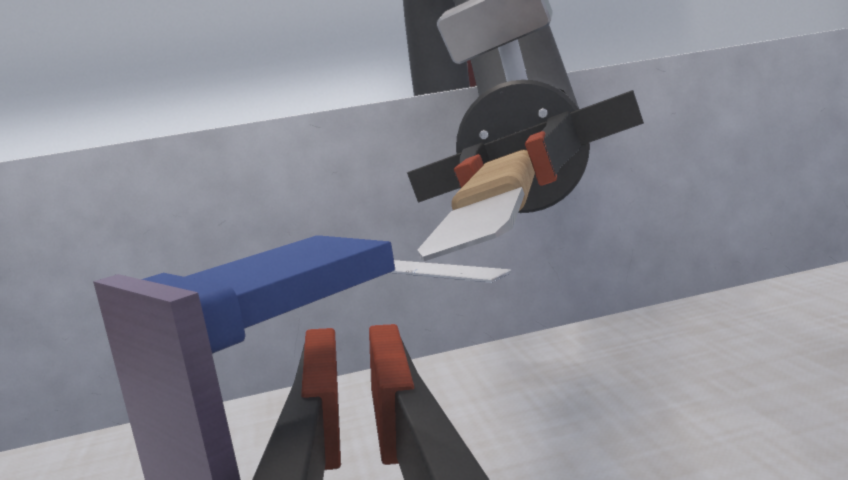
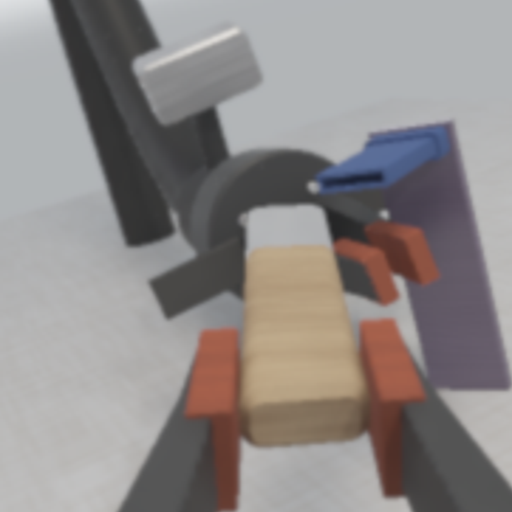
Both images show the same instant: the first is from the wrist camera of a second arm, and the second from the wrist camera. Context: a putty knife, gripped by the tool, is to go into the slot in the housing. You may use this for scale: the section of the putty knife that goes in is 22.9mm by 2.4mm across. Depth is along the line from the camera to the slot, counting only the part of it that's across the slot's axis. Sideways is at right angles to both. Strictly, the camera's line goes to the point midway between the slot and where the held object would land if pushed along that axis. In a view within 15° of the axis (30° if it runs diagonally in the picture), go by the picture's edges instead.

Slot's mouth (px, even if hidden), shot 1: (353, 252)
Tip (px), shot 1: (459, 247)
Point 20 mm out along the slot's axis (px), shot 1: (417, 229)
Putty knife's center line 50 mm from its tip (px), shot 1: (483, 209)
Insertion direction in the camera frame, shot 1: [-0.71, 0.26, -0.66]
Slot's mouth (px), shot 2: (351, 180)
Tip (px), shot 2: (285, 208)
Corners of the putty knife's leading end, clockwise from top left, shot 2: (258, 207), (312, 205), (312, 208), (258, 211)
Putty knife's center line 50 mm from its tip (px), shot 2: (289, 252)
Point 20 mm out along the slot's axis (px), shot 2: (320, 199)
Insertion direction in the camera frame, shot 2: [0.45, -0.32, 0.83]
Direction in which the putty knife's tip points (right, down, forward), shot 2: [-0.13, -0.24, 0.96]
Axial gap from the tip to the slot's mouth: 16.8 mm
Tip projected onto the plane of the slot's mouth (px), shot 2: (312, 192)
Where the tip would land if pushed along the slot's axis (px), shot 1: (404, 268)
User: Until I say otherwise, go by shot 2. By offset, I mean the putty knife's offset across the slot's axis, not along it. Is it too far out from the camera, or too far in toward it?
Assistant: Too far out from the camera, 16.3 mm.
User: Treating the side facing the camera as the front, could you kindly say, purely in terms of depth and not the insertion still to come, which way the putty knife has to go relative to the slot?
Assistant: Toward the front
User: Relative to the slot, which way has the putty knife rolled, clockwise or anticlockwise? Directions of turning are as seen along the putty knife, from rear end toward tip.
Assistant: Clockwise
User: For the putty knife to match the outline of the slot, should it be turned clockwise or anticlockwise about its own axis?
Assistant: Anticlockwise
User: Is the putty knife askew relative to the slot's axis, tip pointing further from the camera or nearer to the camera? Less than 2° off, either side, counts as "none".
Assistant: Further
